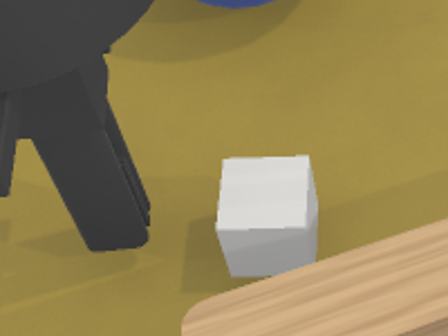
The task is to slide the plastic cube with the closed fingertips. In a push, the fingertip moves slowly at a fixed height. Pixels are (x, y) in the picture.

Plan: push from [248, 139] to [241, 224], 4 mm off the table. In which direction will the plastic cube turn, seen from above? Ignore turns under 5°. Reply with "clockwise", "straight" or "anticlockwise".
anticlockwise
